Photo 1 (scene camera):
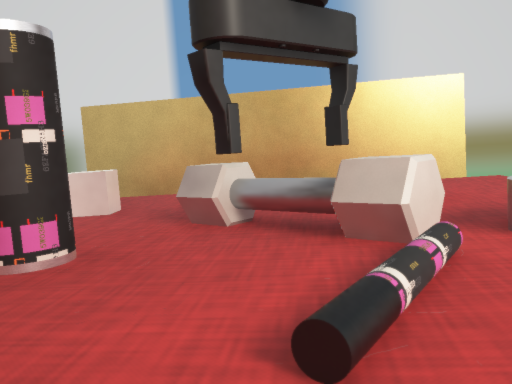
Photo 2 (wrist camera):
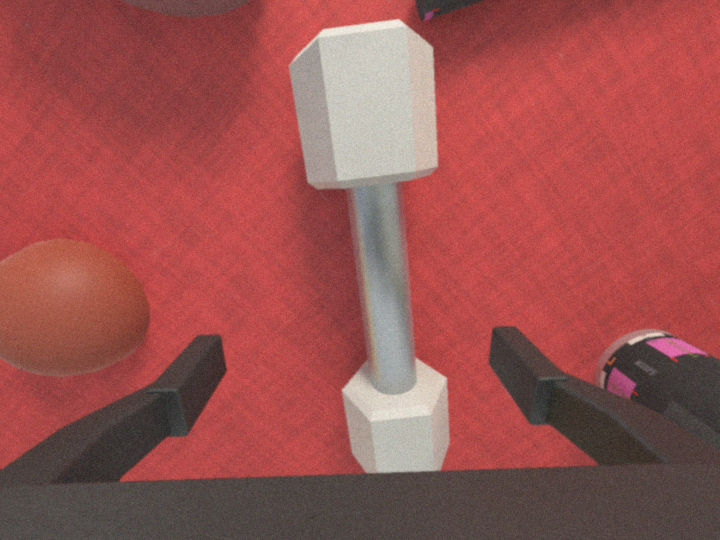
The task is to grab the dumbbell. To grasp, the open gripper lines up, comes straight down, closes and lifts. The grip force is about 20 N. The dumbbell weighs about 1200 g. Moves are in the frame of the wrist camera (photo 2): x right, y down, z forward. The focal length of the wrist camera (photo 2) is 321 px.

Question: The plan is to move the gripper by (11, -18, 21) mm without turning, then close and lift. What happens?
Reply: It slips out of the fingers as they lift.

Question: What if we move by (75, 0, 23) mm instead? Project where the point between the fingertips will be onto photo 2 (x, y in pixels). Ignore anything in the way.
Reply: (521, 337)

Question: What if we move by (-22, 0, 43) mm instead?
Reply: (316, 328)
